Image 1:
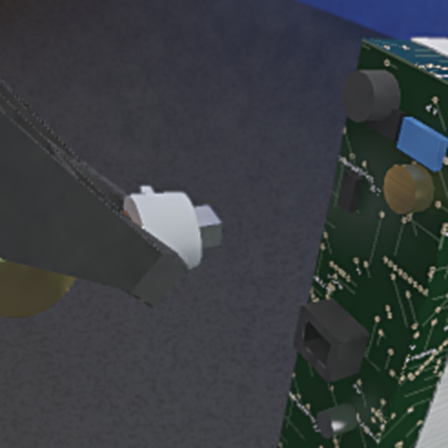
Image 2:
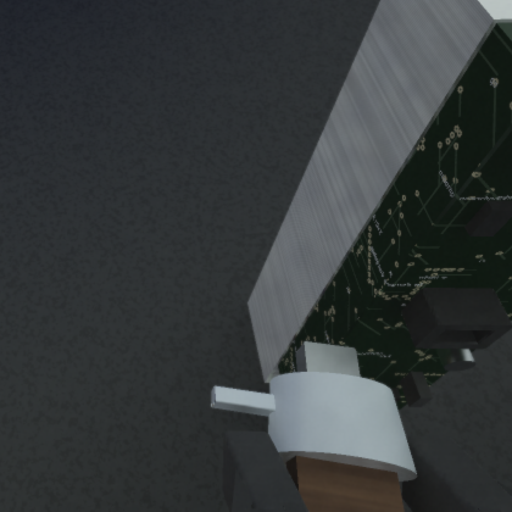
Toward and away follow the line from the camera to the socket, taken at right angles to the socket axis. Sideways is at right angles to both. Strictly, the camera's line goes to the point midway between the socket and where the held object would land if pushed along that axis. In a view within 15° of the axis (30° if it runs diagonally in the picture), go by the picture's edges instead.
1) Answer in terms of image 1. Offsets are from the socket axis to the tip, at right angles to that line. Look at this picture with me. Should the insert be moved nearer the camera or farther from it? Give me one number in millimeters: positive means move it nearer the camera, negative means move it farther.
+14.4 mm
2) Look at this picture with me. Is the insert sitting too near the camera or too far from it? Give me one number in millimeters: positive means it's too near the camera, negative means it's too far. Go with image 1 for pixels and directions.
-14.4 mm
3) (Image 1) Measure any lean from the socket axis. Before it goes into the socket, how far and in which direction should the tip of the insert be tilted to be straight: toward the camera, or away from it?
9° away from the camera
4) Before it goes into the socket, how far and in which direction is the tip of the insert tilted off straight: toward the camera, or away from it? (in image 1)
9° toward the camera
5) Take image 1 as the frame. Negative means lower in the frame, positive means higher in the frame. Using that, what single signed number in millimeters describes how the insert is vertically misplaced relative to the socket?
+23.9 mm
